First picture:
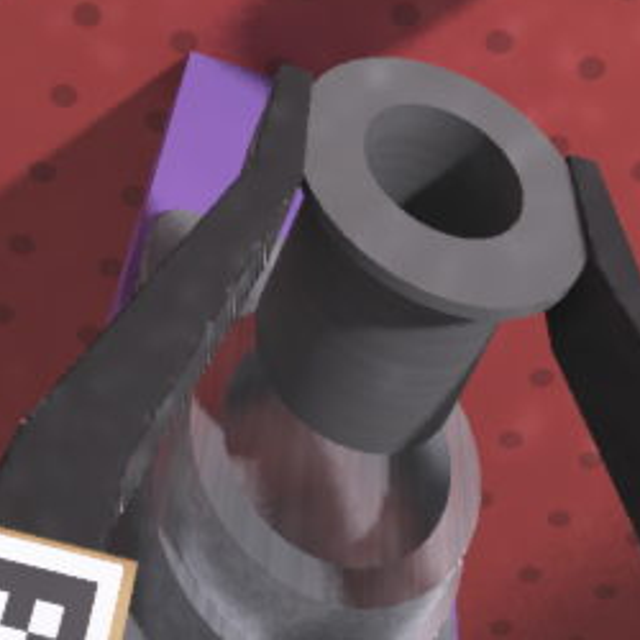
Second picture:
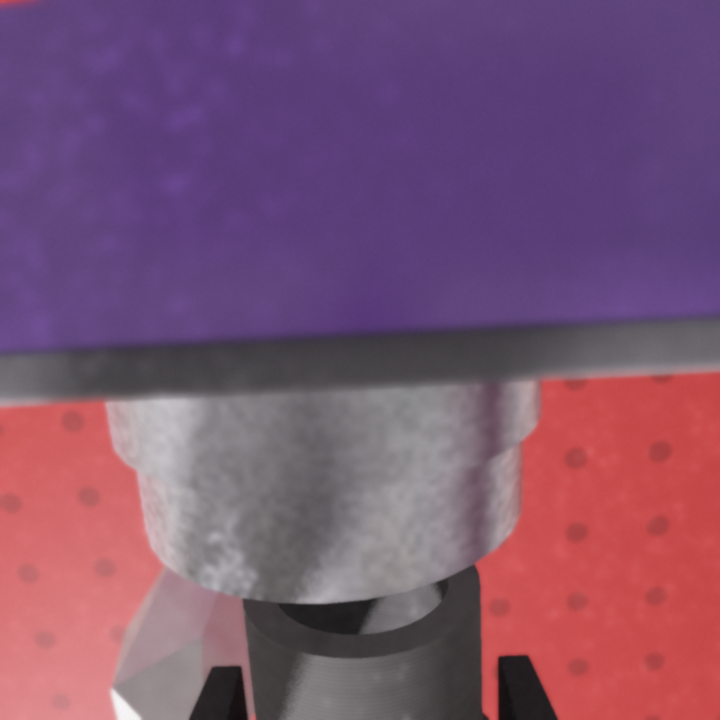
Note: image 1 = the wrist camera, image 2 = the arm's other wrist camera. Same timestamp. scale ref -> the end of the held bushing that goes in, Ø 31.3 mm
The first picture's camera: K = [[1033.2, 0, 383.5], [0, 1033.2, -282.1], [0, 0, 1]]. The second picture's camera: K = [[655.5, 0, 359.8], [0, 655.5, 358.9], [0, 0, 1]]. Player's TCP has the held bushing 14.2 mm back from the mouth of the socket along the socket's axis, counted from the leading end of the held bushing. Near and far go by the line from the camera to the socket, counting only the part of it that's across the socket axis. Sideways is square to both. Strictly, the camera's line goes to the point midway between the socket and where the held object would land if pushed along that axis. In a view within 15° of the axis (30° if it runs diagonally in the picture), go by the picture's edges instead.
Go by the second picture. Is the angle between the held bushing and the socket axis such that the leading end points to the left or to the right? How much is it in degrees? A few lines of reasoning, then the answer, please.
Leading end at (361, 578)
20 mm back along its center line: (369, 706)
If it were straight, that would be at (369, 703)
The difference has a component of 0.2 px to the left
At about 7.14 px/mm, that's 0.2 / 7.14 = 0.0 mm
Its tail end leans asin(0.0 / 20) = 0° that way
Answer: 0°
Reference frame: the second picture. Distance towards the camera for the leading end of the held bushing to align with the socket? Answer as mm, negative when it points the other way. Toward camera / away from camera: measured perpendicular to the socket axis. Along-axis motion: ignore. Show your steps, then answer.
The second picture: leading end at (361, 578), socket at (335, 490)
The first picture: leading end at (357, 343), socket at (338, 433)
Let g be the gap along the axis, d the offset away from the second picture's camera, and s the offset to the right in the second picture
s ≈ 2.5 mm
In the second picture it looks 11.7 mm out along the axis: 0.9 g - 0.44 d + 0.01 s = 11.7
In the first picture it looks 10.6 mm out along the axis: 0.66 g + 0.71 d - 0.23 s = 10.6
Solving: g = 14.2 mm, d = 2.5 mm
Answer: +2.5
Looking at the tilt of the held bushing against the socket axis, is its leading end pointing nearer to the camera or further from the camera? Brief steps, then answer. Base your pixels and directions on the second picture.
Leading end at (361, 578)
20 mm back along its center line: (369, 706)
If it were straight, that would be at (369, 703)
The difference has a component of 3.0 px nearer to the camera
At about 5.48 px/mm, that's 3.0 / 5.48 = 0.5 mm
Its tail end leans asin(0.5 / 20) = 1° that way, so its leading end points further from the camera
Answer: Further
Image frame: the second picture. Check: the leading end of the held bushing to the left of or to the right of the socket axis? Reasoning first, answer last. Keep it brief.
Leading end at (361, 578), socket at (335, 490)
Gap along the axis ≈ 14.2 mm
Pushed straight in, it lands at (354, 480)
Its miss has a component of 20.0 px to the right
Scale that way ≈ 8.0 px/mm
Offset = 20.0 / 8.0 = 2.5 mm
Answer: Right
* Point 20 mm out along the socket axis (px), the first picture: (386, 334)
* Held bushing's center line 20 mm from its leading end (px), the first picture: (407, 242)
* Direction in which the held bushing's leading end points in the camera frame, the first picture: [-0.35, 0.88, 0.31]
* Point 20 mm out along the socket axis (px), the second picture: (345, 630)
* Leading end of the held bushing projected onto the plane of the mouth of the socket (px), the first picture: (324, 412)
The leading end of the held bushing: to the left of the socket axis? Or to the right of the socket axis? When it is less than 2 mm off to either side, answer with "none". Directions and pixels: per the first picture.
Left
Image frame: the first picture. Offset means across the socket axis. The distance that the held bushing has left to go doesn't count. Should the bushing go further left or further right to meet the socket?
right
